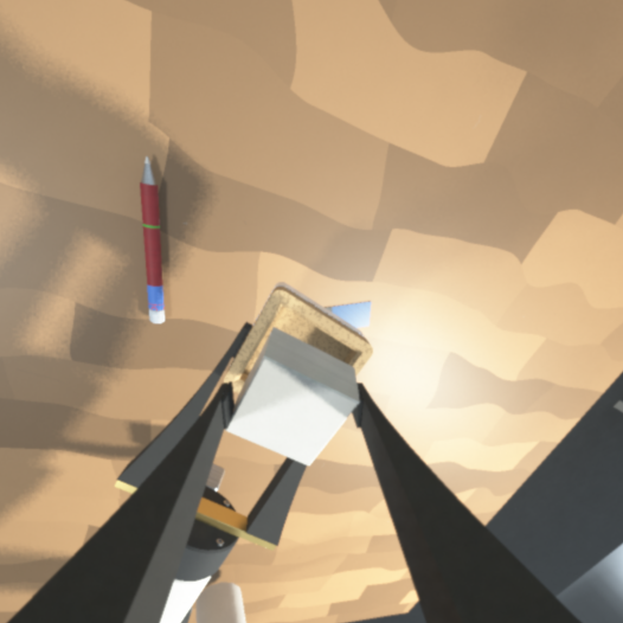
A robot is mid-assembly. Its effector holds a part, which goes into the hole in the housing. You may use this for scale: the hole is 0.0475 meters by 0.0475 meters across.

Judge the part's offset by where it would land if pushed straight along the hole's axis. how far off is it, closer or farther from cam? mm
farther, 2 mm
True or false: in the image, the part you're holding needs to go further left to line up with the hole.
False
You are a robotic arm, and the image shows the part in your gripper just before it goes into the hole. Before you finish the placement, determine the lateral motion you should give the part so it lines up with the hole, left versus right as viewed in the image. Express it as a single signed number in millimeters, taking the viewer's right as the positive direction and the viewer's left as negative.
+2 mm
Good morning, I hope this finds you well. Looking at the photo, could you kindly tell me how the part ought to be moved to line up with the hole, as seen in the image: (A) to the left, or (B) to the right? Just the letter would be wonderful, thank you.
B
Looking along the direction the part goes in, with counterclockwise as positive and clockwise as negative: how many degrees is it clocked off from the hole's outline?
4°
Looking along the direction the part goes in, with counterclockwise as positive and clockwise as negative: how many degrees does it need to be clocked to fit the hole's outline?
-4°
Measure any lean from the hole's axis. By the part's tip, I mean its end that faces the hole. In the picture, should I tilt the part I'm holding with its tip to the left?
Yes
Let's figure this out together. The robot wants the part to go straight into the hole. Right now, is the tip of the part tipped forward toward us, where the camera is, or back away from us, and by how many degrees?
Forward toward us, 8 degrees.
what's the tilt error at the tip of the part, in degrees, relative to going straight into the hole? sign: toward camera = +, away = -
+8°
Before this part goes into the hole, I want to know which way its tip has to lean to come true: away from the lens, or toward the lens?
Away from the lens
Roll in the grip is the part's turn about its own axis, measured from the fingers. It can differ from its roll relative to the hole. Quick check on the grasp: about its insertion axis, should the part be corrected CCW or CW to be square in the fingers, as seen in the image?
CCW
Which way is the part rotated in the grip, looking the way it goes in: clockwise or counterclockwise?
clockwise
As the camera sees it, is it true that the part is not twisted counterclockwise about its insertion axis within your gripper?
Yes
